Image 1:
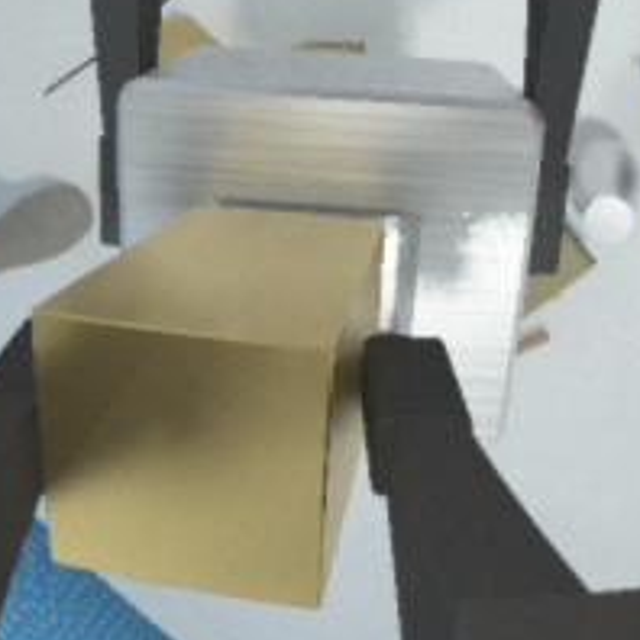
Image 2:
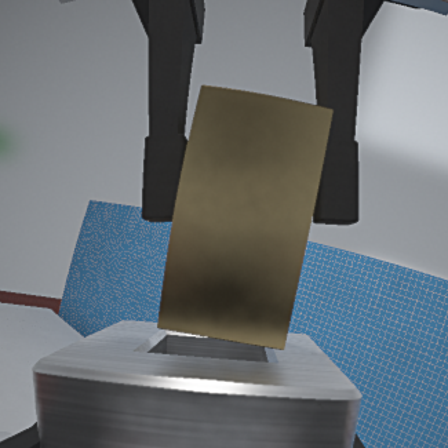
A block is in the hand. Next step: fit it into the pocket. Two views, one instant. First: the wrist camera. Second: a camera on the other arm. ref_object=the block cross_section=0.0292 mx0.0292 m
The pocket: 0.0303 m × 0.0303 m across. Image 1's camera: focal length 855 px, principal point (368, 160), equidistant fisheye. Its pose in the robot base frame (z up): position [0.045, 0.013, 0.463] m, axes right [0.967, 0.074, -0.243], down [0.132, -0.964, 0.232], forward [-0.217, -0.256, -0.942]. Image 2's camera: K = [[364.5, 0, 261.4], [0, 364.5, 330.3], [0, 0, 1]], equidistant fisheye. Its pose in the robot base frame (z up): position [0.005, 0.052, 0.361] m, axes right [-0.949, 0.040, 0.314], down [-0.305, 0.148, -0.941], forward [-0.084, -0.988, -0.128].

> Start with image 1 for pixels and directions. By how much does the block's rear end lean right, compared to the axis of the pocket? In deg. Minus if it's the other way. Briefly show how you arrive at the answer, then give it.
Tip at (287, 303)
50 mm back along its center line: (192, 445)
If it were straight, that would be at (239, 491)
The difference has a component of 55.4 px left
At about 9.79 px/mm, that's 55.4 / 9.79 = 5.7 mm
Its rear end leans asin(5.7 / 50) = 7° that way, so its tip points right
So: -7

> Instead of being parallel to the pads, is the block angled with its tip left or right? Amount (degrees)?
Right, 10°

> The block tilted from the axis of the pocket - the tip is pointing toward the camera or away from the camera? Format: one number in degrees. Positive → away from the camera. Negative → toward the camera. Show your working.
Tip at (287, 303)
50 mm back along its center line: (192, 445)
If it were straight, that would be at (239, 491)
The difference has a component of 31.3 px toward the camera
At about 7.72 px/mm, that's 31.3 / 7.72 = 4.1 mm
Its rear end leans asin(4.1 / 50) = 5° that way, so its tip points away from the camera
So: 5

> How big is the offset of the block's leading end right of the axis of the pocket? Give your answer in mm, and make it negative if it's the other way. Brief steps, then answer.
Tip at (287, 303), pocket at (310, 302)
Gap along the axis ≈ 5.7 mm
Pushed straight in, it lands at (290, 289)
Its miss has a component of 22.0 px left
Scale that way ≈ 6.17 px/mm
Offset = 22.0 / 6.17 = 3.6 mm
So: -3.6
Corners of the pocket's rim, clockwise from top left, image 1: (219, 208), (410, 220), (396, 389), (218, 376)
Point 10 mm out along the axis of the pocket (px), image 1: (305, 328)
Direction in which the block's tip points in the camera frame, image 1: [0.10, -0.13, 0.99]
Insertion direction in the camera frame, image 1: [0.01, -0.24, 0.97]
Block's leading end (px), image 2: (224, 323)
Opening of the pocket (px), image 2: (210, 342)
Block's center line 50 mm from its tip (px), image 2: (260, 134)
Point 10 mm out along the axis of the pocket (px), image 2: (213, 305)
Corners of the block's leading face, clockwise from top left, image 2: (179, 303), (274, 320), (283, 351), (156, 328)
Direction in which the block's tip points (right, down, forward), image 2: [-0.19, 0.95, 0.25]
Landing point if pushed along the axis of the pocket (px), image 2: (222, 345)
